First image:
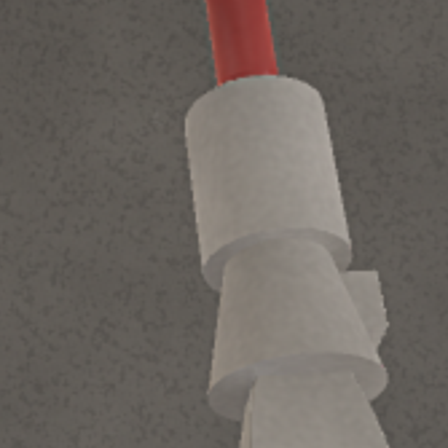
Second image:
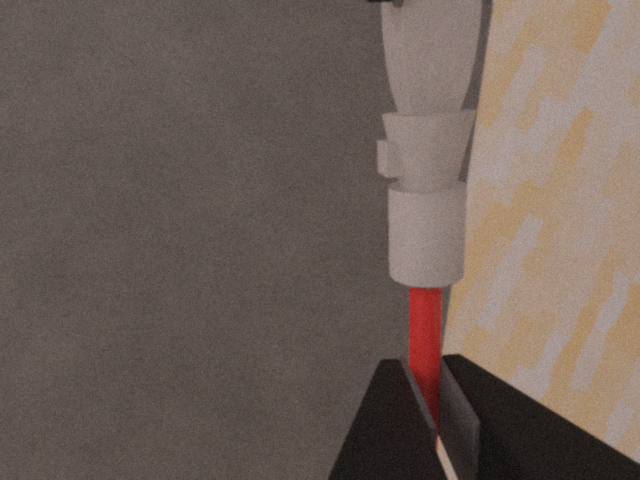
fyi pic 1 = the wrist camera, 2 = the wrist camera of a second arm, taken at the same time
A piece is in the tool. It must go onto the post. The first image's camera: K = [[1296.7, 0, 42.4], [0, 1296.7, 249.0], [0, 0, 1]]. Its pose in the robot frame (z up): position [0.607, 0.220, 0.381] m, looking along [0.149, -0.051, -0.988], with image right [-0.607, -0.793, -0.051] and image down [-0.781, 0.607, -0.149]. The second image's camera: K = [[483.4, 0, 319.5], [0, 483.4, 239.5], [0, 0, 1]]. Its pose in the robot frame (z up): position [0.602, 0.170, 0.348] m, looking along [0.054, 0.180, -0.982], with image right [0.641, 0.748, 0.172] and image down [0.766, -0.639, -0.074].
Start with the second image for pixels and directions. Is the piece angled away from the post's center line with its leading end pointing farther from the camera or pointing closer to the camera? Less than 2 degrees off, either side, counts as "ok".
ok

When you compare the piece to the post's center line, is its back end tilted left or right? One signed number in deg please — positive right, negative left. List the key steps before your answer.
Leading end at [426, 274]
30 mm back along its center line: [428, 77]
If it were straight, that would be at [429, 77]
The difference has a component of 1.0 px left
At about 7.26 px/mm, that's 1.0 / 7.26 = 0.1 mm
Its back end leans asin(0.1 / 30) = 0° that way
So: 0

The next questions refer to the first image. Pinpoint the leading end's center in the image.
[253, 115]

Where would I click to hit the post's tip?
[250, 96]

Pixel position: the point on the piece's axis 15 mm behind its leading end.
[278, 271]

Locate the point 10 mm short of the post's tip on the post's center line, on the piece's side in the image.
[266, 196]

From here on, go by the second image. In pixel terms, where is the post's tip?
[425, 285]

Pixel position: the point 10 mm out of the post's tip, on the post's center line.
[426, 226]

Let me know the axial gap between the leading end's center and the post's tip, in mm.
1.9

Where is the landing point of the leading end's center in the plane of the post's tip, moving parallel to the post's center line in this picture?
[425, 285]

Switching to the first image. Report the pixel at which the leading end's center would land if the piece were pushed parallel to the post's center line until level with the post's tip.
[250, 96]

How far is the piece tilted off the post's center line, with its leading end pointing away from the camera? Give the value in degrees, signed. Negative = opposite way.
0
